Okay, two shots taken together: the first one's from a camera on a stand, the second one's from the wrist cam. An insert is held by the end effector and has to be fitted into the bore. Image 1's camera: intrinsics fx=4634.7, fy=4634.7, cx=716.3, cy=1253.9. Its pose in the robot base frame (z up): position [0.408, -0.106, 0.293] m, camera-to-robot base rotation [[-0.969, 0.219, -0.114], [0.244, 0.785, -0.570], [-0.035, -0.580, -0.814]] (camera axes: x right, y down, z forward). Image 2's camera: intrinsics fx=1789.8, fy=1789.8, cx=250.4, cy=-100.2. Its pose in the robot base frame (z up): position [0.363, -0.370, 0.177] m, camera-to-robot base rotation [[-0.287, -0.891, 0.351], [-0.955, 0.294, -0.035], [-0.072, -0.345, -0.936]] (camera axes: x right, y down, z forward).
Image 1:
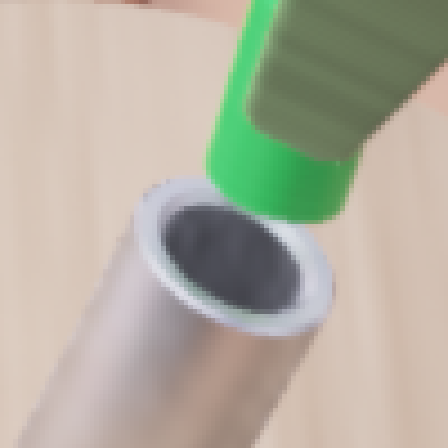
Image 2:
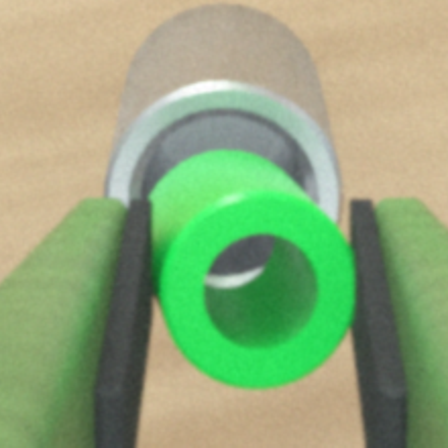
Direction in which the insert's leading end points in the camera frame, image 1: [-0.32, 0.69, 0.65]
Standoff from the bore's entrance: 7.1 mm
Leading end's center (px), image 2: [225, 236]
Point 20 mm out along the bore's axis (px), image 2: [224, 315]
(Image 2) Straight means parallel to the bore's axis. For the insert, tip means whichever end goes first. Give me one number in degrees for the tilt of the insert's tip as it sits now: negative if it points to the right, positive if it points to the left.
+7°
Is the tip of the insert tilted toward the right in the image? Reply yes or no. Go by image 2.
no
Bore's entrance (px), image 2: [223, 200]
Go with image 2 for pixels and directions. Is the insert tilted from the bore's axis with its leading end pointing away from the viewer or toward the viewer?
Away
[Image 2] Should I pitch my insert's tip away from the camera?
No.
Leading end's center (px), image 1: [275, 180]
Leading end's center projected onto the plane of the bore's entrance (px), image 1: [237, 250]
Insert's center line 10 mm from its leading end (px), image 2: [247, 270]
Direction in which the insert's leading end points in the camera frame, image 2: [-0.14, 0.00, 0.99]
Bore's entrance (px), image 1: [237, 251]
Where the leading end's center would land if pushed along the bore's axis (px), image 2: [224, 200]
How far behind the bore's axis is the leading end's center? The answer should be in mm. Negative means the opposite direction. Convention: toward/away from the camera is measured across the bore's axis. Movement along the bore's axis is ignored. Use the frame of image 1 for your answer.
0.1
